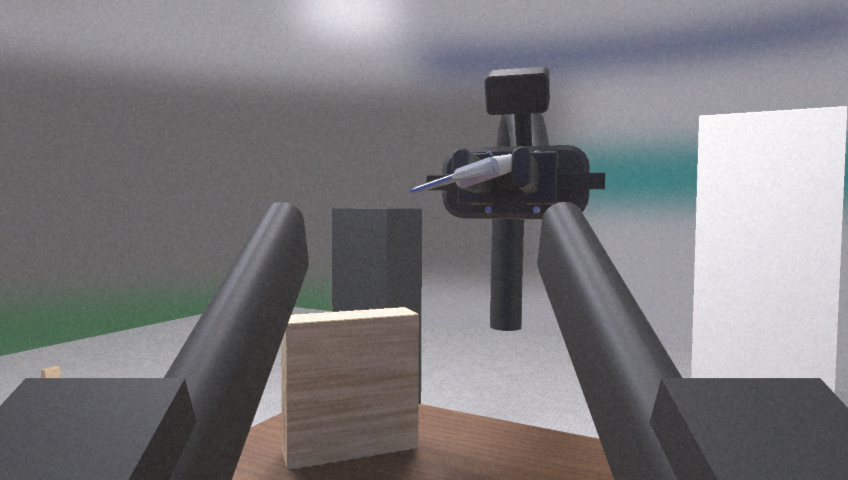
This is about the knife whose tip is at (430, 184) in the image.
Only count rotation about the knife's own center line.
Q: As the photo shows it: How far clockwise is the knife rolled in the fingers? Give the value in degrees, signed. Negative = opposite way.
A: -18
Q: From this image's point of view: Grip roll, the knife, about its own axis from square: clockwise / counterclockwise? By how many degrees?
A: Counterclockwise, 18°
